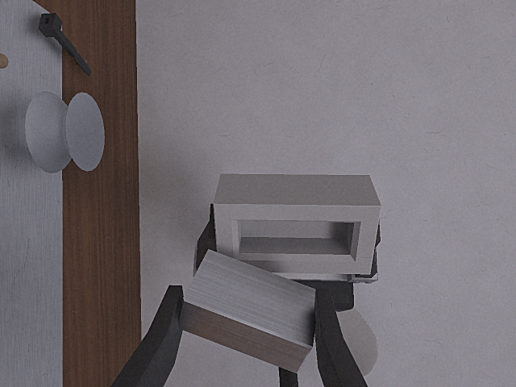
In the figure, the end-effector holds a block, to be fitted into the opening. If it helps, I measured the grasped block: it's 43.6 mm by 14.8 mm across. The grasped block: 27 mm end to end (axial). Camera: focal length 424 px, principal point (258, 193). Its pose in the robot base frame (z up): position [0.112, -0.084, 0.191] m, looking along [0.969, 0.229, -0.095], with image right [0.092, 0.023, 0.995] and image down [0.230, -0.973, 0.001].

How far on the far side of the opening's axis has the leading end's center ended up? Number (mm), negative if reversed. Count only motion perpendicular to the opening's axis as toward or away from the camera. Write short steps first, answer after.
Leading end at (258, 282), opening at (295, 241)
Gap along the axis ≈ 12.2 mm
Pushed straight in, it lands at (260, 261)
Its miss has a component of 20.5 px away from the camera
Scale that way ≈ 2.0 px/mm
Offset = 20.5 / 2.0 = 10.2 mm
=> 10.2

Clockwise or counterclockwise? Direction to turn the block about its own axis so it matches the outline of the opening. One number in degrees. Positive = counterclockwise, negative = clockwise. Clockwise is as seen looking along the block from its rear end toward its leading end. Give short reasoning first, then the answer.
Across its leading end, its midline runs from (206, 262) to (311, 302)
Matched to the opening, that would run from (205, 274) to (315, 290)
So it's rolled about 17° clockwise
=> 17

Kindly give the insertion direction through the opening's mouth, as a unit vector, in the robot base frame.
[0.72, 0.70, -0.04]

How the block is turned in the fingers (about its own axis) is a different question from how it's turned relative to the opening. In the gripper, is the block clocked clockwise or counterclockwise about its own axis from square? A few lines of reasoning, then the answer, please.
Across its leading end, its midline runs from (206, 262) to (311, 302)
Square in the fingers, that would run from (205, 275) to (315, 290)
So it's rolled about 17° clockwise
=> Clockwise

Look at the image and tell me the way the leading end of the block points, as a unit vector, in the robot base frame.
[0.72, 0.68, 0.13]

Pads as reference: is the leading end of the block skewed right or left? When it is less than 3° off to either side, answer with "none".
Right

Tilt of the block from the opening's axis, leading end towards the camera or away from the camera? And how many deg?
Away, 1°

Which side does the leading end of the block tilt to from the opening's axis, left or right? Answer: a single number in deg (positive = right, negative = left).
10

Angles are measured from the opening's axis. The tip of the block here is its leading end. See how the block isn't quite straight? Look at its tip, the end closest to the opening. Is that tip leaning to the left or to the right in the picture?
Right

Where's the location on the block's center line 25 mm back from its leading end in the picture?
(242, 333)

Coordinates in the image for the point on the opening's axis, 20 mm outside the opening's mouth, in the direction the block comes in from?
(297, 276)

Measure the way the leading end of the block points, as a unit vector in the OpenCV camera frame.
[0.21, -0.49, 0.84]

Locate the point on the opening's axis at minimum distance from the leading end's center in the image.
(296, 261)
